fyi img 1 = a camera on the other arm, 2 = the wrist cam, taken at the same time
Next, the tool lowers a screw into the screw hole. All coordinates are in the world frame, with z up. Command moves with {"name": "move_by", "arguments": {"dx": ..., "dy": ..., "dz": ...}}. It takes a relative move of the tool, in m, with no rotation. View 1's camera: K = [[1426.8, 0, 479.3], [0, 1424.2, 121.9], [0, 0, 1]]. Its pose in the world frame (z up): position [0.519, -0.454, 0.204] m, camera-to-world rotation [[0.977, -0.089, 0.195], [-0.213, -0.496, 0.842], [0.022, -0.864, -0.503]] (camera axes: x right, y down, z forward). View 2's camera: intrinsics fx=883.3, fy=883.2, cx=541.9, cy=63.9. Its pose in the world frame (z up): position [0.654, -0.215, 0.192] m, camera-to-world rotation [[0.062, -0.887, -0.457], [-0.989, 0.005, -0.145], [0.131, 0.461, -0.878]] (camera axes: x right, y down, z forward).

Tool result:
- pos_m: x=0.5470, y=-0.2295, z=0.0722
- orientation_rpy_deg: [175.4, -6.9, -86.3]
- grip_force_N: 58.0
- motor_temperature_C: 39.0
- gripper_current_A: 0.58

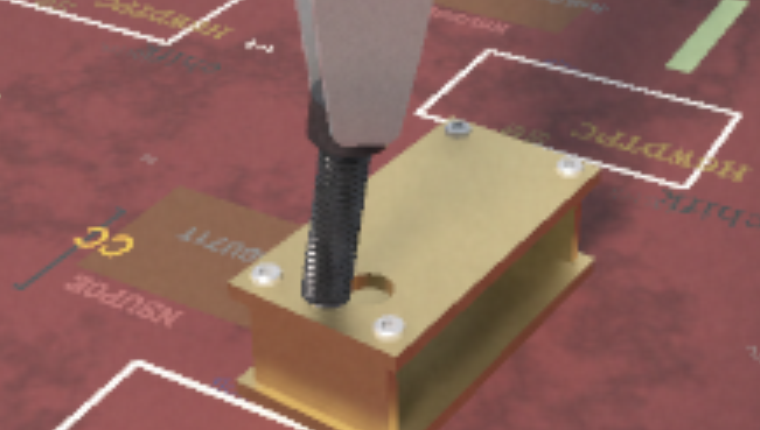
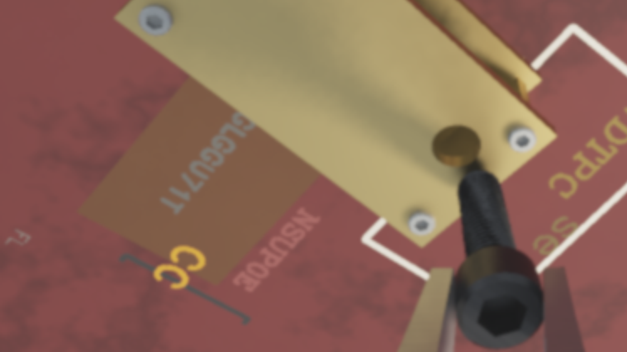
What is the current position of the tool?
x=0.5470, y=-0.2295, z=0.0722

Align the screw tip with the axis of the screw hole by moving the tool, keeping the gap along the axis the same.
{"name": "move_by", "arguments": {"dx": 0.0091, "dy": 0.0050, "dz": 0.0000}}
